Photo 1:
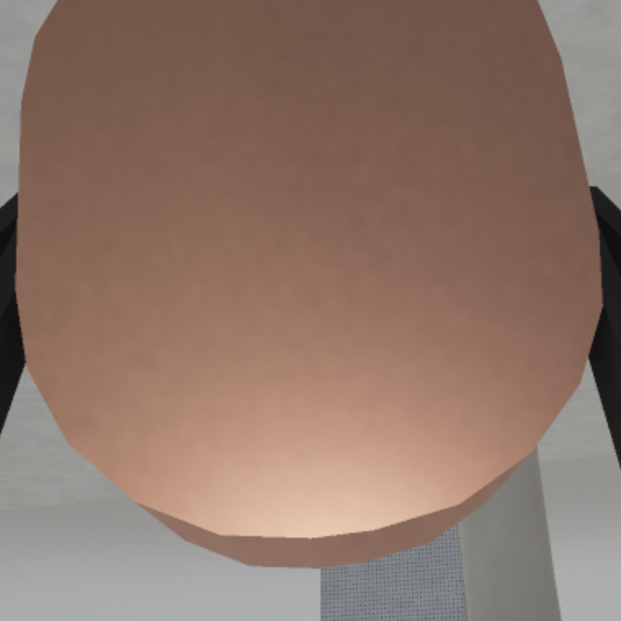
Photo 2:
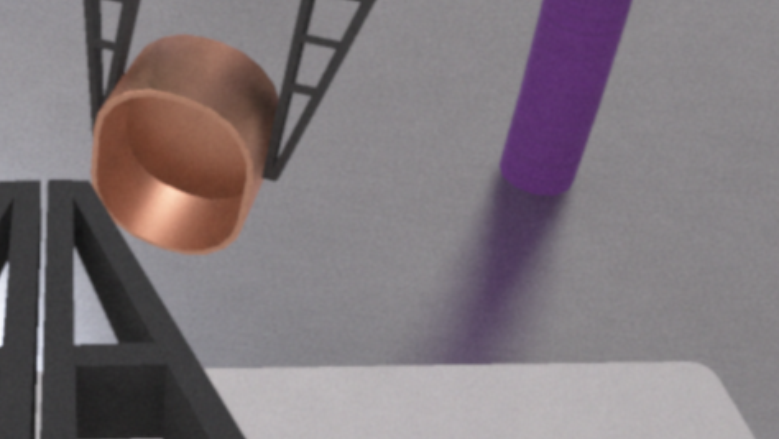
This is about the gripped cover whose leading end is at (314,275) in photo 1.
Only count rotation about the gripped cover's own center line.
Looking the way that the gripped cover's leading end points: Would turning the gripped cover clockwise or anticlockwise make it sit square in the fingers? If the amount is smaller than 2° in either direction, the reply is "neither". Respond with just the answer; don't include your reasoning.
clockwise

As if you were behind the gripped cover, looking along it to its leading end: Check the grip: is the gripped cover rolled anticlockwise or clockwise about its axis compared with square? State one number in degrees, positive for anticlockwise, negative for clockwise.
+5

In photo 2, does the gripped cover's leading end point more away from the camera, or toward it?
toward

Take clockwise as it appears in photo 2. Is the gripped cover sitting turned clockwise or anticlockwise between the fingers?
clockwise
